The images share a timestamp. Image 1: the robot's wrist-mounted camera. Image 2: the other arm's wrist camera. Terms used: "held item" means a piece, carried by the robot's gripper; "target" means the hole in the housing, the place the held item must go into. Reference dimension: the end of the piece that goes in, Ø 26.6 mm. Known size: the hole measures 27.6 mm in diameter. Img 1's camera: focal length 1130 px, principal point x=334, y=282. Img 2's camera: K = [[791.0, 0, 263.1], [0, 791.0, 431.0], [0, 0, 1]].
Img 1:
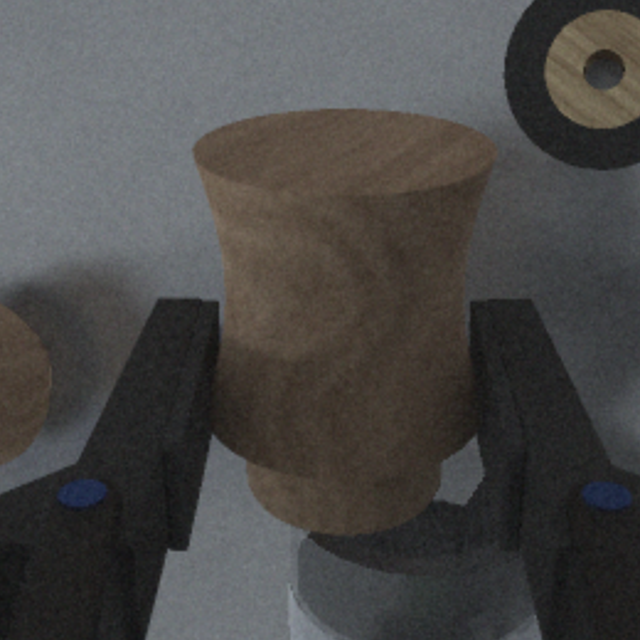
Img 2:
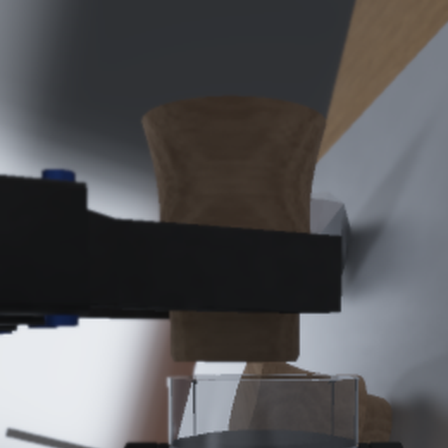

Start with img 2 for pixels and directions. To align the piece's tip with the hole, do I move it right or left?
Right
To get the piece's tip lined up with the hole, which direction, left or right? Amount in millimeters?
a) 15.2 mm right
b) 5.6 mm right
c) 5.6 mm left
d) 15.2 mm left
b
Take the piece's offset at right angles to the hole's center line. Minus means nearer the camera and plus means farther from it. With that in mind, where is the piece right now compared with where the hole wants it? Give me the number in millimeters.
+9.1 mm
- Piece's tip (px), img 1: x=344, y=480
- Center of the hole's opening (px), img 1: x=420, y=492
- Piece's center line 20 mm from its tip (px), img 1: x=344, y=348
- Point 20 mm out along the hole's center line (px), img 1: x=424, y=364
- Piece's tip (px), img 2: x=235, y=361
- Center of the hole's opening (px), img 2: x=263, y=377
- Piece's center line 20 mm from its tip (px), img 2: x=235, y=262
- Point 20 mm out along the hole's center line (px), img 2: x=263, y=273
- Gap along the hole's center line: 2.9 mm
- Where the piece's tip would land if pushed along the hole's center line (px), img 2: x=235, y=375
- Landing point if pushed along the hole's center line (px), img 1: x=344, y=498
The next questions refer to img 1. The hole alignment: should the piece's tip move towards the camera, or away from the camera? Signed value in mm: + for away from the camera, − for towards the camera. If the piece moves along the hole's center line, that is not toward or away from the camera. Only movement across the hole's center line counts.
1.8
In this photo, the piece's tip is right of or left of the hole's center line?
Left
